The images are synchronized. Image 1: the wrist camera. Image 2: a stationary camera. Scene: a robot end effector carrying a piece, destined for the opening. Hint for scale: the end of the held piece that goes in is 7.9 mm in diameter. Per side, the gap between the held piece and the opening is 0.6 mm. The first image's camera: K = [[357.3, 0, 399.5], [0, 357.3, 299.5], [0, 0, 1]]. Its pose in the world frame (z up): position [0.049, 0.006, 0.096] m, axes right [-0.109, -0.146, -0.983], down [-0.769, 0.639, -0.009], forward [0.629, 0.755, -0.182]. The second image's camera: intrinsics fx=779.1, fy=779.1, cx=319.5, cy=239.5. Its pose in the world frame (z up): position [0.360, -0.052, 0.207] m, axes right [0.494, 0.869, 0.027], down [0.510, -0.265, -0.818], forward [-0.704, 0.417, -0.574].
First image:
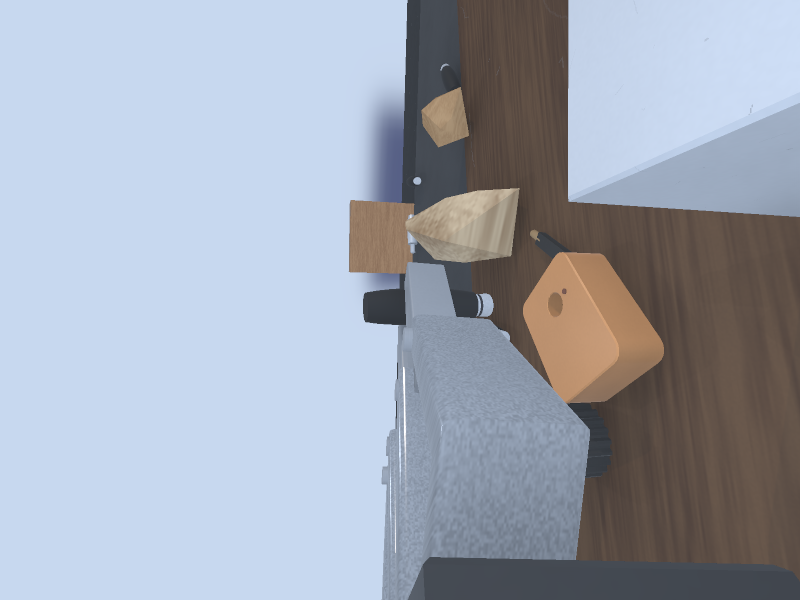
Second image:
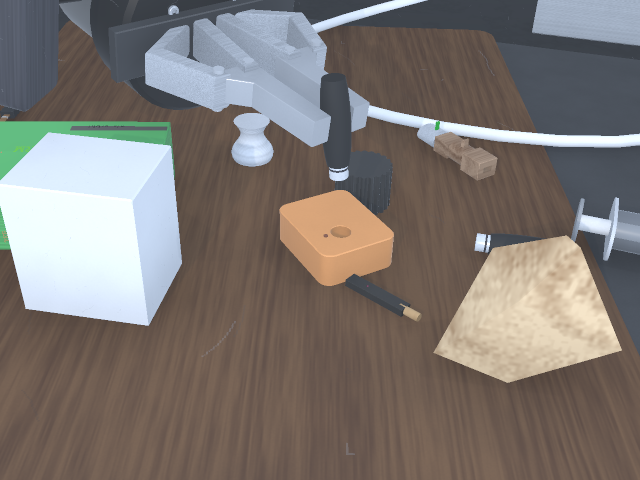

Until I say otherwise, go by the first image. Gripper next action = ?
Swing the piece's tail end 5° farther from the camera, pivoting on its leading end. Move the piece 2.0 mm farther from the camera. Then guide it straight in.
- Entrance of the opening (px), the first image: (554, 304)
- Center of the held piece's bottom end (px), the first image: (487, 305)
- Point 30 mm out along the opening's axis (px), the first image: (478, 304)
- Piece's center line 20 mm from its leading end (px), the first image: (434, 306)
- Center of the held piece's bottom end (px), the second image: (338, 176)
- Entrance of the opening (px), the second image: (340, 231)
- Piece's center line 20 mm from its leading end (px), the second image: (336, 132)
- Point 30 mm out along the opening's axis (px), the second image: (343, 171)
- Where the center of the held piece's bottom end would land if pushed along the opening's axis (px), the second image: (336, 230)
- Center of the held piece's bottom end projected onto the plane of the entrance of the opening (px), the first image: (557, 305)
